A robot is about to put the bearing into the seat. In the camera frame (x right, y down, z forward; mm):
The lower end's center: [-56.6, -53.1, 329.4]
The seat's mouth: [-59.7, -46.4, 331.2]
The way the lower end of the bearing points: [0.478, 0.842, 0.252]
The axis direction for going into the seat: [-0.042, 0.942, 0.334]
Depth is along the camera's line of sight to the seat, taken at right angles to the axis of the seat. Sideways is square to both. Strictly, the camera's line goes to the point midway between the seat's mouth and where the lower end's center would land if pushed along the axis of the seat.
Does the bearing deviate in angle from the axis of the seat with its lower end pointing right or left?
Right
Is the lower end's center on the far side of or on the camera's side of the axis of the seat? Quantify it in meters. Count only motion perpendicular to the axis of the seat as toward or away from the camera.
Far side, 0.0001 m
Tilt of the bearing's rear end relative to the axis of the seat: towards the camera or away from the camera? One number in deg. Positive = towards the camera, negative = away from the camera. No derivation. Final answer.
-9
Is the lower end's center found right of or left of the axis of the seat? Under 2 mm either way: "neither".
Right
